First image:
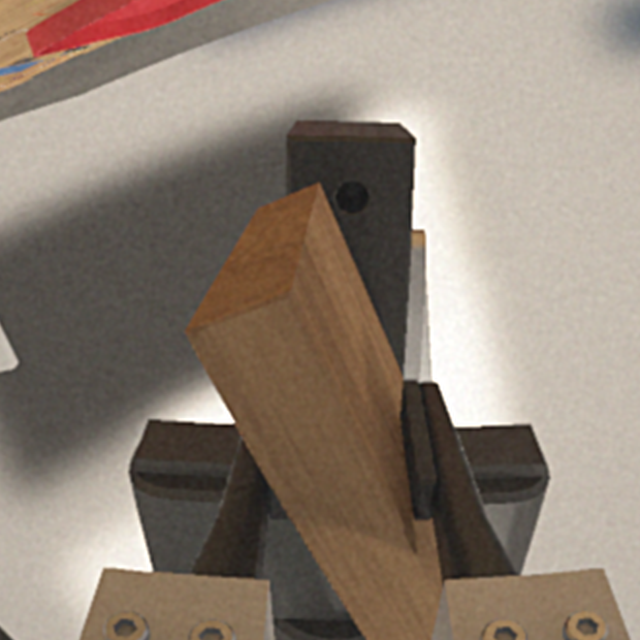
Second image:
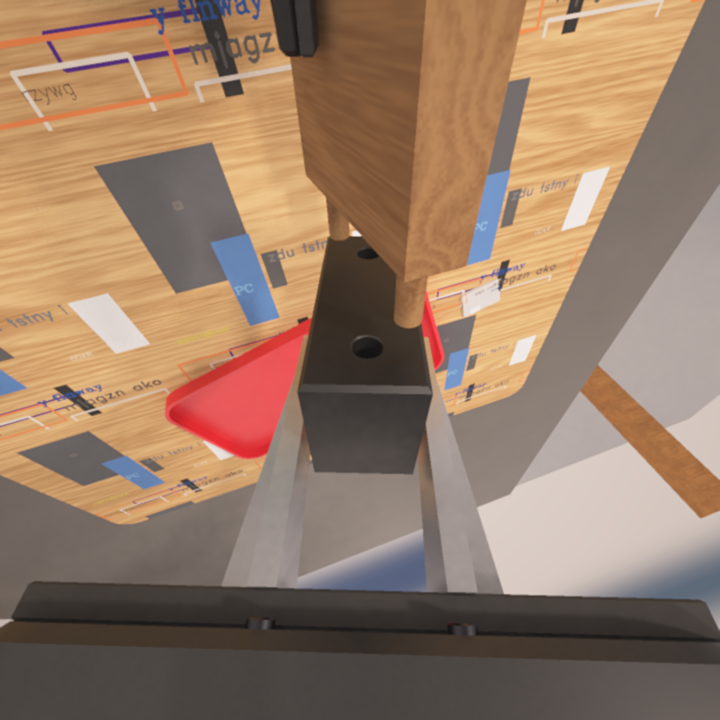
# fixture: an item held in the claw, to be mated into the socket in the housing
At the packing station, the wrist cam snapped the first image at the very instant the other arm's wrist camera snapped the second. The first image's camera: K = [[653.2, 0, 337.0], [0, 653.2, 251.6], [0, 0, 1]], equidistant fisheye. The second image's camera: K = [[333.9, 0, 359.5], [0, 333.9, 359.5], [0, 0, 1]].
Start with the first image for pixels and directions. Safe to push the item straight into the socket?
No. Turn the item 24° clockwise, as seen from its rear end. Then slide it straight in.
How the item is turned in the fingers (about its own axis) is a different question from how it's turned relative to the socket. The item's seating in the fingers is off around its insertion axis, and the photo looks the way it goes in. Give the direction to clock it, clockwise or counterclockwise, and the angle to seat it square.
clockwise, 24°
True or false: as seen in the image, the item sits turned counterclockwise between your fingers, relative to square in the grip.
True
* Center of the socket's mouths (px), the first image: (349, 292)
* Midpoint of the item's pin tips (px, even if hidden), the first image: (350, 302)
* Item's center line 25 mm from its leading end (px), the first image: (349, 354)
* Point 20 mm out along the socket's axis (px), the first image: (352, 327)
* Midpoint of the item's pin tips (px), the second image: (368, 272)
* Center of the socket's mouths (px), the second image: (367, 292)
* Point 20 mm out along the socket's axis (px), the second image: (369, 218)
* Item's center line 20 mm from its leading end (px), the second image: (367, 190)
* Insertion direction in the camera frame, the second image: [0.00, 0.70, 0.72]
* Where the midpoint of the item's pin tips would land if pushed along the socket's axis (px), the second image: (367, 292)
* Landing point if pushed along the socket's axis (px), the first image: (349, 292)
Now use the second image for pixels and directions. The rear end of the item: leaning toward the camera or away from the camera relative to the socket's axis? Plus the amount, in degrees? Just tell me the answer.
Toward, 1°
